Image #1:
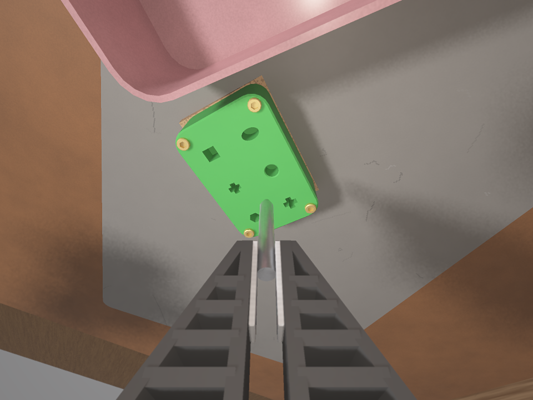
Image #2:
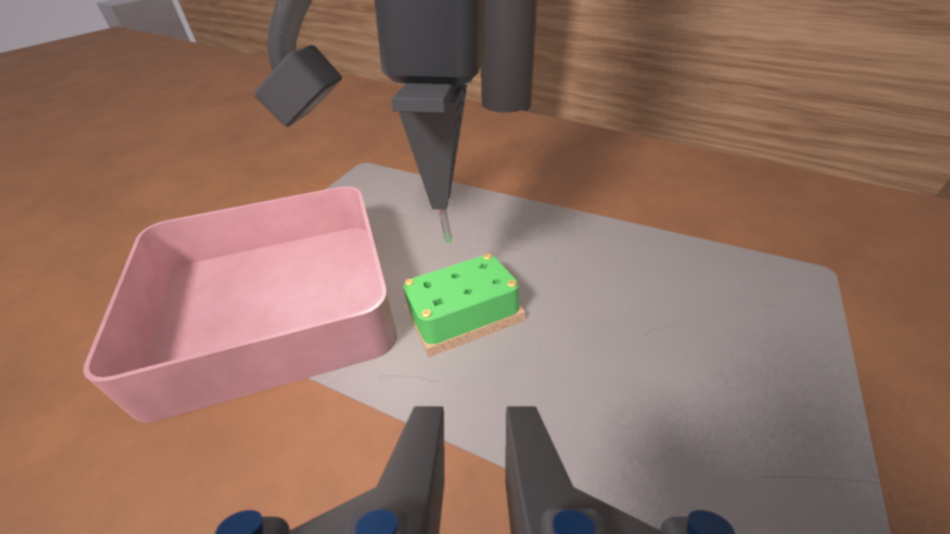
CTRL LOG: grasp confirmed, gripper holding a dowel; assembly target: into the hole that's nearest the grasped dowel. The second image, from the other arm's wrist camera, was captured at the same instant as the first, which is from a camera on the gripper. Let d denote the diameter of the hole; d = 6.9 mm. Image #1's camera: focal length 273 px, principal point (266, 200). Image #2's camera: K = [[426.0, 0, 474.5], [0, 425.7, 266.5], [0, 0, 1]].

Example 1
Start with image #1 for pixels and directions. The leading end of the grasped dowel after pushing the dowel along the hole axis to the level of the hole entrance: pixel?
(267, 169)

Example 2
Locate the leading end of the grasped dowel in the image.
(266, 202)

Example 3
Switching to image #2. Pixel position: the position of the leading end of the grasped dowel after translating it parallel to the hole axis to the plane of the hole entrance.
(454, 277)

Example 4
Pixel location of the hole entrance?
(456, 275)

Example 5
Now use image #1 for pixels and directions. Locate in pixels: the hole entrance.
(271, 171)

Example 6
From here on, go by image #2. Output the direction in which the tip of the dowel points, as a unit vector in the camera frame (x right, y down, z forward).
[0.15, 0.82, 0.55]

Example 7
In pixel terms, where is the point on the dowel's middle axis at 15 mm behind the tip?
(444, 222)

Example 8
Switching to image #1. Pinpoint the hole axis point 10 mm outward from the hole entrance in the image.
(271, 180)

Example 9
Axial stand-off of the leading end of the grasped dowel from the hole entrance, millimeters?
29.8 mm

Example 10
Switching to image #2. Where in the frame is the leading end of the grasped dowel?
(449, 242)

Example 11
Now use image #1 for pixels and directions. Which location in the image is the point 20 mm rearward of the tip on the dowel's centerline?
(266, 231)

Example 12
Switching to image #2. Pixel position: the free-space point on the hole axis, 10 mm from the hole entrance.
(454, 264)

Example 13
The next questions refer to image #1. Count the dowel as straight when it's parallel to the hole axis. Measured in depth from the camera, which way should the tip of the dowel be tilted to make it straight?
Toward the camera

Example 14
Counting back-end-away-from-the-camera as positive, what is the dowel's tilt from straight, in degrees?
-3.4 degrees
